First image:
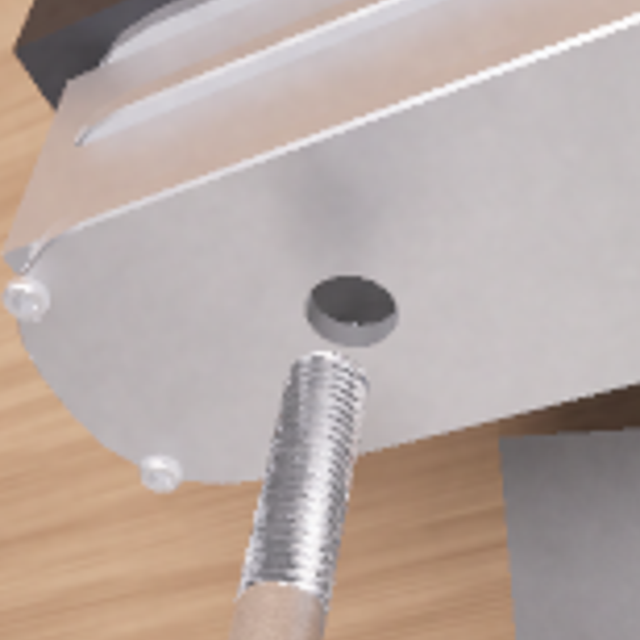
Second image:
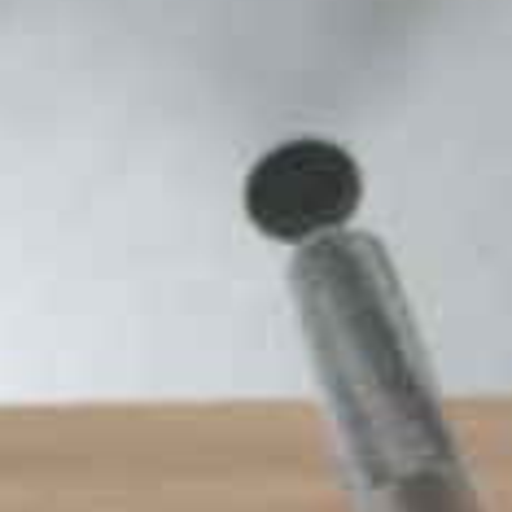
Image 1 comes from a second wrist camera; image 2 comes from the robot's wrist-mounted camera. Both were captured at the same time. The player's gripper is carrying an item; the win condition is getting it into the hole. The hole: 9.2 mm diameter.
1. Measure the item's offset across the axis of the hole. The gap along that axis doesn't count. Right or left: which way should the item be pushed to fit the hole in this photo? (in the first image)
It should be pushed to the right.
